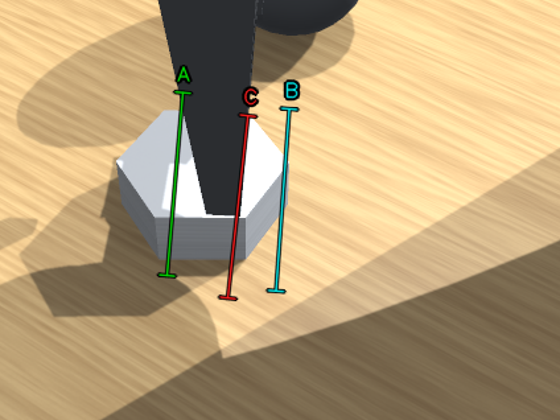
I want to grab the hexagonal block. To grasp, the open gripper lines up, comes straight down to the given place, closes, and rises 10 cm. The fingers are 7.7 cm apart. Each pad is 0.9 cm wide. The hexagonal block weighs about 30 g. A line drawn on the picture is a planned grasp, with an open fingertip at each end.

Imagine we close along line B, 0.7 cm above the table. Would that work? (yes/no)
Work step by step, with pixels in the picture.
Open fingertips: [276, 290] and [289, 108]
Way in: clear.
The fingers overlap it by 1.2 cm from their tips.
They only catch its edge, so the first finger pushes it aside.
Answer: no
